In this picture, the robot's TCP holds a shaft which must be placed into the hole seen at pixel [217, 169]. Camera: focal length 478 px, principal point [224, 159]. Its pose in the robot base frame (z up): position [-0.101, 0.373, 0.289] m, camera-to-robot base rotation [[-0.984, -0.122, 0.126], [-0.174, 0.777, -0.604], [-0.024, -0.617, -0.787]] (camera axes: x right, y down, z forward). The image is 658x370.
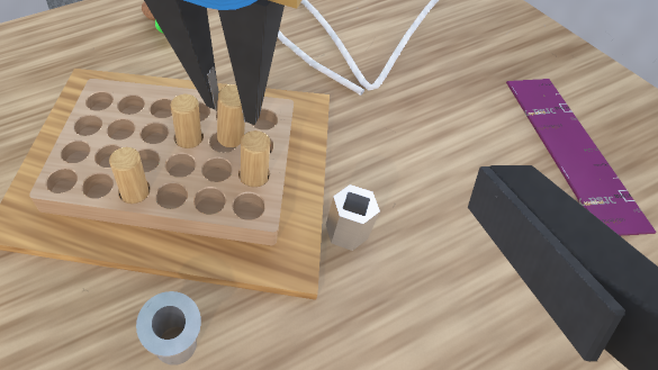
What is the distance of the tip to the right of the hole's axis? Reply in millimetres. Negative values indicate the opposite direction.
9.2
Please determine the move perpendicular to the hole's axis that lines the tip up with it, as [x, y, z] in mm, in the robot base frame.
[5.1, 20.2, 0.0]
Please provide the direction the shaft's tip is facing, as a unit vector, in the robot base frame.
[0.08, -0.12, -0.99]
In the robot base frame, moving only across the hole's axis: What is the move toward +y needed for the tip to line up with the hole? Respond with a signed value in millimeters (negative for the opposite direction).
20.2
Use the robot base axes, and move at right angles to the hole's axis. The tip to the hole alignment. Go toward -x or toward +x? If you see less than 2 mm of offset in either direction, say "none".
+x
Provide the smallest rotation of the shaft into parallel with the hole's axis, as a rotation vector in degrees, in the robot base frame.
[7, 4, 0]
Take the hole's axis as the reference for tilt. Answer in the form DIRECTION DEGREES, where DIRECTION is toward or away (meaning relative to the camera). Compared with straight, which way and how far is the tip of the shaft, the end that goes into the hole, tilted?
away 8
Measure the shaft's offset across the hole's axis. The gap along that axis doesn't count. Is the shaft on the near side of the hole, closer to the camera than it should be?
No
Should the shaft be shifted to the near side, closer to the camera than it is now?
Yes
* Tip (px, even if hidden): [230, 136]
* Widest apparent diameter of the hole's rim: 30 px
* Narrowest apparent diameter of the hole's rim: 24 px
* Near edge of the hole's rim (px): [217, 181]
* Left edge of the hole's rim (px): [202, 169]
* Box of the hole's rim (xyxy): [202, 157, 231, 181]
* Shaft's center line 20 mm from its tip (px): [231, 118]
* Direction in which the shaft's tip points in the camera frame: [-0.03, 0.51, 0.86]
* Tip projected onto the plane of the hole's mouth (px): [230, 145]
